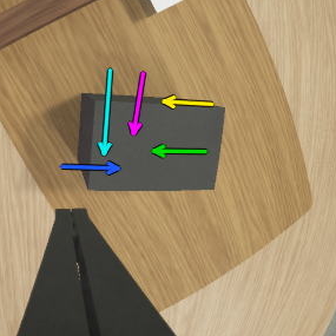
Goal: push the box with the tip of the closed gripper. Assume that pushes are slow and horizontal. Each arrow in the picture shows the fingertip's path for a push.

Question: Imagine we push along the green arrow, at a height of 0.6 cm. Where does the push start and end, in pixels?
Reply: From (205, 151) to (154, 150)

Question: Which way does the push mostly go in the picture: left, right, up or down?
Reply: left

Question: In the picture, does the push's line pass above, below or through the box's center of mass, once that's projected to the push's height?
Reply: Below it

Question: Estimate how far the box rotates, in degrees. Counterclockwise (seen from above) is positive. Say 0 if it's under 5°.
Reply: -11
